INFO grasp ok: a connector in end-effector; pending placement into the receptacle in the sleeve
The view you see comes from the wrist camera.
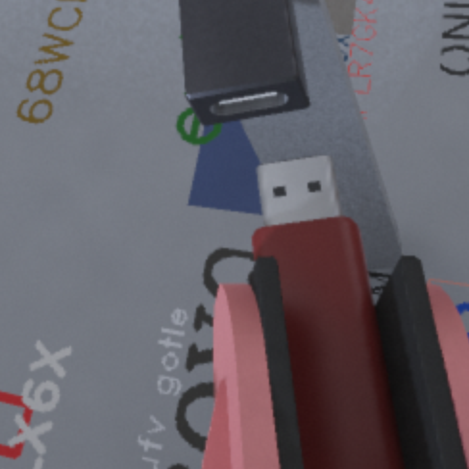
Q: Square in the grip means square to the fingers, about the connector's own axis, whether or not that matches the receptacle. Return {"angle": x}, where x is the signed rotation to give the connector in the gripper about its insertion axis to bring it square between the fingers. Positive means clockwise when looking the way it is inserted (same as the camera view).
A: {"angle": 19}
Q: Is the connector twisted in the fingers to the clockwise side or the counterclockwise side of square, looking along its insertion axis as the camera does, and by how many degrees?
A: the counterclockwise side, 19 degrees
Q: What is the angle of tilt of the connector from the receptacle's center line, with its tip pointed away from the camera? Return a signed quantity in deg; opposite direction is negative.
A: -7
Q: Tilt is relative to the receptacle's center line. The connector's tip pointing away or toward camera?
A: toward
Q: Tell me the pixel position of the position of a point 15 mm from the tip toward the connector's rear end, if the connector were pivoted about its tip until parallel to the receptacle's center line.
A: [315, 307]
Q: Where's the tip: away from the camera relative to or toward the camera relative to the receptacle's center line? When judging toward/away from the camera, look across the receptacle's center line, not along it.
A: Toward
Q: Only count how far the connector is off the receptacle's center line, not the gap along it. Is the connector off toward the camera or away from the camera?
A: toward the camera
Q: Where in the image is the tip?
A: [294, 161]
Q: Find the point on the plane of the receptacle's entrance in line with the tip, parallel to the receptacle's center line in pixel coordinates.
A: [284, 97]
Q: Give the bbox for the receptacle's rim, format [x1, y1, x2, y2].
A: [210, 92, 287, 115]
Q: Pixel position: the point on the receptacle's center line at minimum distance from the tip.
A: [256, 168]
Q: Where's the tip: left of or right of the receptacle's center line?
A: Right
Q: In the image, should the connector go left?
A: Yes
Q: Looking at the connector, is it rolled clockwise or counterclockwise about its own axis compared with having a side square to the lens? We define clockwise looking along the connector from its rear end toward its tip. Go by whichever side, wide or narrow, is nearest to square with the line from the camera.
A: Counterclockwise
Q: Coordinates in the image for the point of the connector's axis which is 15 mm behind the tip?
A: [317, 312]
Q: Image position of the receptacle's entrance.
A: [248, 104]
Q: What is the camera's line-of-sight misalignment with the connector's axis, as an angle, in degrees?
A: 70
